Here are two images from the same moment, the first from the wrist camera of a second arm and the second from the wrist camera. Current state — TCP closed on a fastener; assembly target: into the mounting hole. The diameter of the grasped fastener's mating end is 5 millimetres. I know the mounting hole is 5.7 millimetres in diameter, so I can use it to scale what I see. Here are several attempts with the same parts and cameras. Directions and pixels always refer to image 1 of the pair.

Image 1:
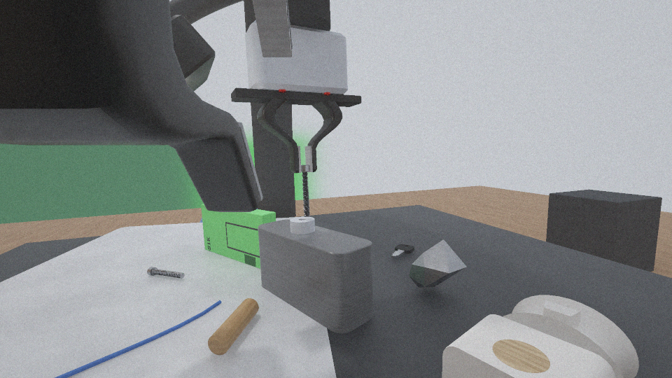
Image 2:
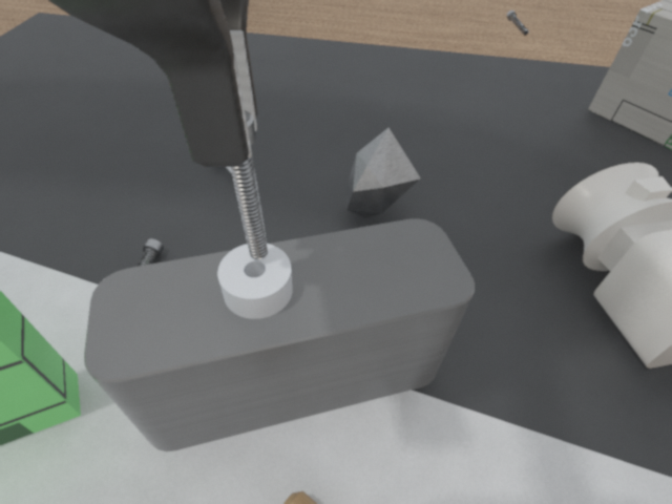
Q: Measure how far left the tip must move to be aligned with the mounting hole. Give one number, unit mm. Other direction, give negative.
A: +3.7

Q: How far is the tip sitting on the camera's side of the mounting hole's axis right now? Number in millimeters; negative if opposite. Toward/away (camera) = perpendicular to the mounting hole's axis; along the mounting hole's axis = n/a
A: -0.4

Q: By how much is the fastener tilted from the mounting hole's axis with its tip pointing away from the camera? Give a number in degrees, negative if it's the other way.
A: -2
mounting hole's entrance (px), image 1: x=302, y=219

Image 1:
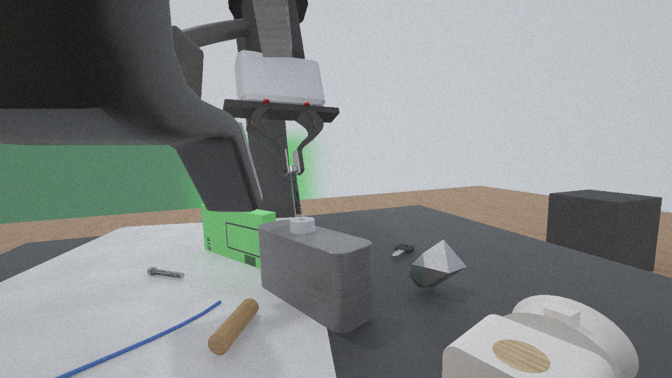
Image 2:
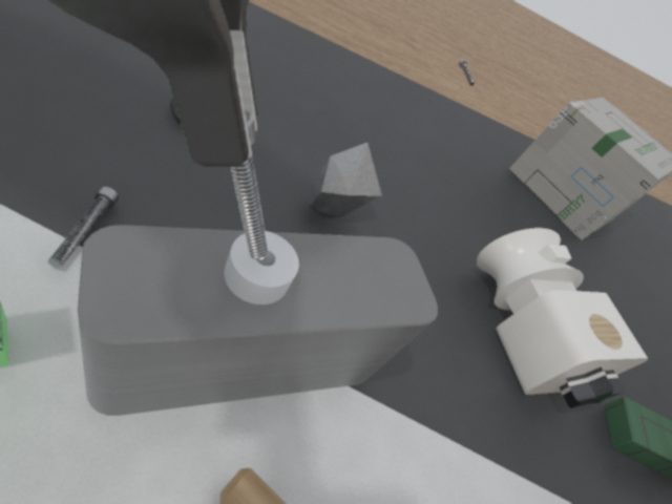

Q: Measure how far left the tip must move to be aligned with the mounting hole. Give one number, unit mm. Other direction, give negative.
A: -2.4

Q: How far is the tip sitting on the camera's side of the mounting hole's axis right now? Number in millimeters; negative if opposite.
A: -1.7

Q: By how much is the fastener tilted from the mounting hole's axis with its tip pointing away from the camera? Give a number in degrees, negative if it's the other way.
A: -21
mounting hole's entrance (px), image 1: x=302, y=219
